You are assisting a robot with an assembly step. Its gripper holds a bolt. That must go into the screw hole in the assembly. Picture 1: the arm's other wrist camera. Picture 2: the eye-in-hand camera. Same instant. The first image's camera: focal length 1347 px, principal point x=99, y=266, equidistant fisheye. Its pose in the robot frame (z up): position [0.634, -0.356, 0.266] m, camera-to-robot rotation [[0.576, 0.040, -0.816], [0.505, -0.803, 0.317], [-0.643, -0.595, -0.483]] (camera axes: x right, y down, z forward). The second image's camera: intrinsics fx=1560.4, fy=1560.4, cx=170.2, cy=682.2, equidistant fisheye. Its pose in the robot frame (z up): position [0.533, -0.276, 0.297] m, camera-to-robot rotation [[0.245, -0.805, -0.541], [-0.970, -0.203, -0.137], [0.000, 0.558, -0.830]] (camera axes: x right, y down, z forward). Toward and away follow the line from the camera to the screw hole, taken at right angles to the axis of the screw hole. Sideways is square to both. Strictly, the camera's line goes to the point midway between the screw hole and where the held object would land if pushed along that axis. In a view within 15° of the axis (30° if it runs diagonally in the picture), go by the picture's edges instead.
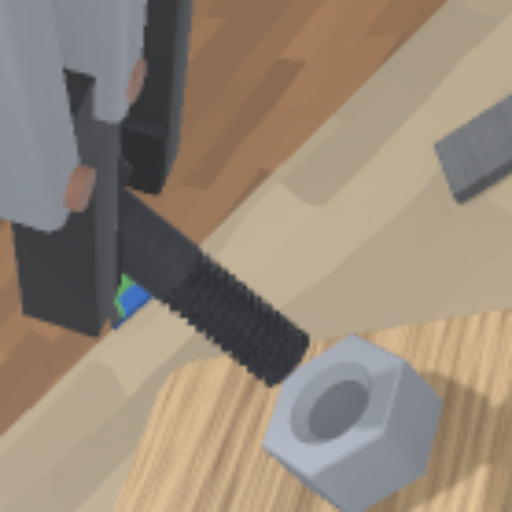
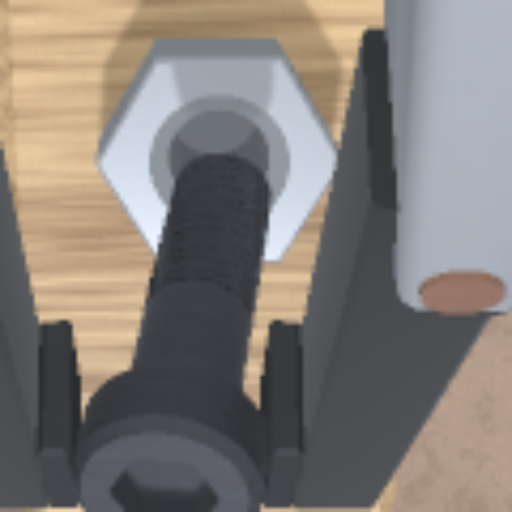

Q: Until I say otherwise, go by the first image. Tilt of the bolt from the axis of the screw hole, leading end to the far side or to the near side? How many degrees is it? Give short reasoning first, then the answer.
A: If it were straight, the bolt would be seen about 53° from end-on
It's seen about 72° from end-on
Its back end leans 72 - 53 = 19° to the far side, so its leading end points to the near side
Answer: 19 degrees to the near side
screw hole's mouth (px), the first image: x=330, y=402
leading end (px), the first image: x=288, y=361
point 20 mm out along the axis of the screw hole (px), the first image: x=252, y=326
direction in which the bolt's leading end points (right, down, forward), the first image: [0.78, 0.61, 0.16]
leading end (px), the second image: x=222, y=191
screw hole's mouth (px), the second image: x=219, y=163
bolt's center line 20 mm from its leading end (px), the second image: x=198, y=318
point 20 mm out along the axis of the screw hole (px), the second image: x=225, y=217
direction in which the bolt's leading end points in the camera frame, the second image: [0.13, -0.79, 0.60]
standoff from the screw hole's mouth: 11.1 mm
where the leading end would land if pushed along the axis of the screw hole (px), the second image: x=219, y=163
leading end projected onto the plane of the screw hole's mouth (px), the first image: x=330, y=402
